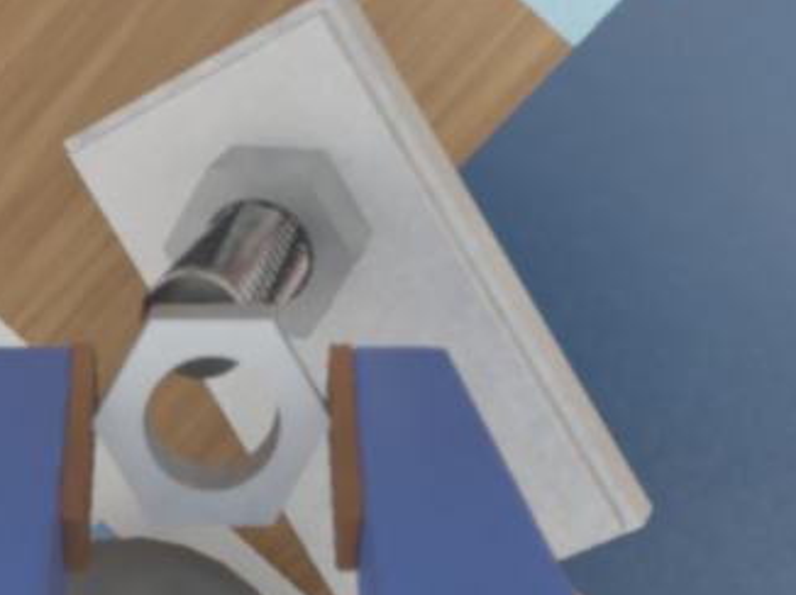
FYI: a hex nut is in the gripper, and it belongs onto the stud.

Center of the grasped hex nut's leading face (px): (211, 401)
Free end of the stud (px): (194, 326)
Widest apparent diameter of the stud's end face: 116 px
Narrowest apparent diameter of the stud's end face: 102 px
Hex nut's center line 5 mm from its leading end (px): (211, 414)
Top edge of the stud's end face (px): (194, 271)
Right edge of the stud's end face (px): (250, 332)
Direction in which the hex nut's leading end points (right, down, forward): [0.00, -0.06, 1.00]
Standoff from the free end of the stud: 3.0 mm
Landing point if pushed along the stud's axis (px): (222, 387)

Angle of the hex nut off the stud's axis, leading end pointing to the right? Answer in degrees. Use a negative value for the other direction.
-17

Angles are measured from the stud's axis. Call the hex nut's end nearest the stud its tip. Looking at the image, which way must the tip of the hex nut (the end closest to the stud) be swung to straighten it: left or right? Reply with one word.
right

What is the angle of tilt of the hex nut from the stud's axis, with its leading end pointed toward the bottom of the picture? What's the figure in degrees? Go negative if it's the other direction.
+12

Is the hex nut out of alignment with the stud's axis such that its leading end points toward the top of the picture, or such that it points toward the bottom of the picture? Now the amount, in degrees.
12° down

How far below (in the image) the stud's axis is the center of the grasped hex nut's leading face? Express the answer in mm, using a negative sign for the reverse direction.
+5.1
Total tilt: 21°
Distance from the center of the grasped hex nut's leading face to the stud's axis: 5.6 mm
